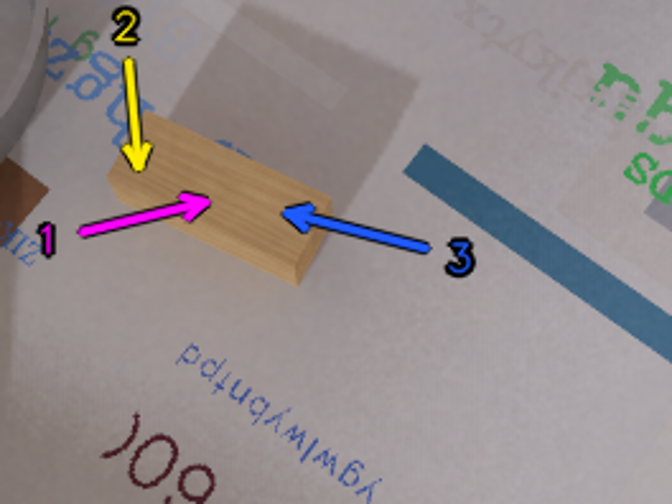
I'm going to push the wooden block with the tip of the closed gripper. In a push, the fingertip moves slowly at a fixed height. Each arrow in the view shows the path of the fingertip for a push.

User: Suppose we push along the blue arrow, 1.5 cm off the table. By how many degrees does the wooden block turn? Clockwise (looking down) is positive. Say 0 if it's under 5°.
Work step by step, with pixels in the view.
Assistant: The push goes from [425, 248] to [288, 213].
In the view, it goes mostly left.
The center of mass is at [222, 198].
The push's line passes through the center of mass.
Pushing left, through the center of mass, slides it with almost no turn.
Answer: 0
